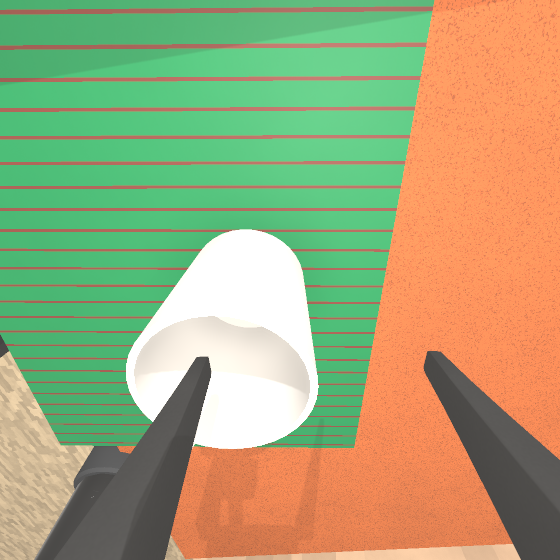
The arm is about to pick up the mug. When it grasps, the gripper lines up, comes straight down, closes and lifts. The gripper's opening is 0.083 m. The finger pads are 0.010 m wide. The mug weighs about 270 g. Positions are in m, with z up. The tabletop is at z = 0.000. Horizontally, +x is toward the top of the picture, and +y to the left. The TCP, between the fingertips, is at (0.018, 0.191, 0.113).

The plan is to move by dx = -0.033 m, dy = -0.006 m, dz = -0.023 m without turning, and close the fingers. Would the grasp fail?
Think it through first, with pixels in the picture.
Open fingertips: (239, 381) and (403, 378)
Their height above the table: 0.090 m
Way in: clear.
The fingers overlap it by 0.014 m from their tips.
Width at the pads: 0.005 m
Once gripped, the pads press on it head-on.
Weight: about 270 g
Center of mass: (236, 322), 0.043 m horizontally from the middle of where it's gripped
The pads can hold that.
Answer: No

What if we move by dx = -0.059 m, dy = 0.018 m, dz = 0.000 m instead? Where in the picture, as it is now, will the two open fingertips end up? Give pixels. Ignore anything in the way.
(186, 456) and (359, 454)

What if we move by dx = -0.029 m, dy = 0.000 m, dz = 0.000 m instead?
(217, 414) and (409, 411)
